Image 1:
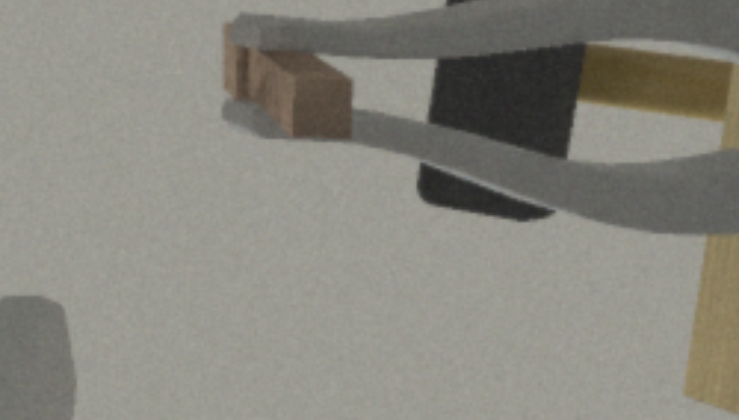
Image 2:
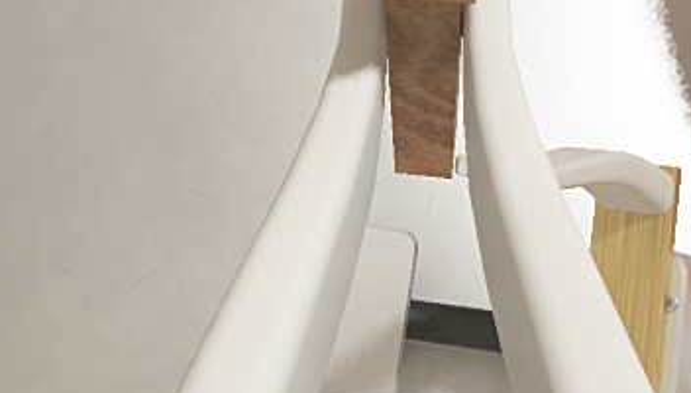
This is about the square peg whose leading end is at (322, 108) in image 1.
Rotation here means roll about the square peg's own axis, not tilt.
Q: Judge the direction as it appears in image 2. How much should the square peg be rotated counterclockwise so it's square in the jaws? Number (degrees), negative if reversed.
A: 5
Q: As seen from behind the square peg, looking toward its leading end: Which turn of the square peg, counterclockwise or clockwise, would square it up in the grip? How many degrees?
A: counterclockwise, 5 deg
